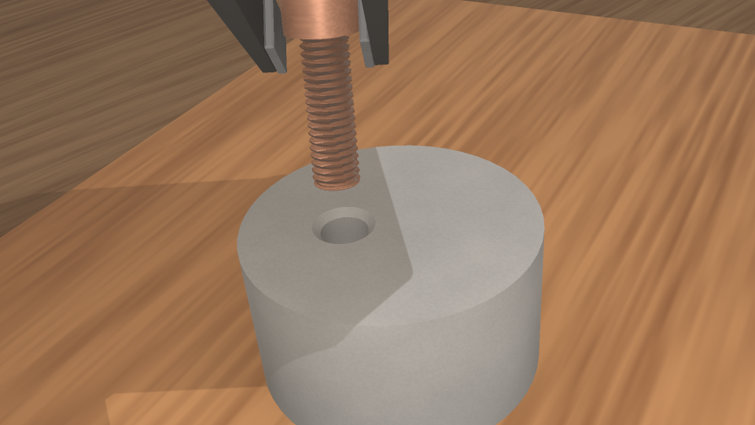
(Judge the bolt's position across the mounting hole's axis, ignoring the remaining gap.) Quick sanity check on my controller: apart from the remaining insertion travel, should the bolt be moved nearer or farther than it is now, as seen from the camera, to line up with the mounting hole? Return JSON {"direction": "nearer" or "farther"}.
{"direction": "farther"}
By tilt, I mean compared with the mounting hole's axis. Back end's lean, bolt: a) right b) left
a
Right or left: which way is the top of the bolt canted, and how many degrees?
Right, 2 degrees
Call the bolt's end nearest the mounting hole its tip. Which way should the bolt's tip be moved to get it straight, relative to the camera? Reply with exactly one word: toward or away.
away
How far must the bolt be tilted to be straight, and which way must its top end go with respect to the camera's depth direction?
11 degrees, top end toward the camera
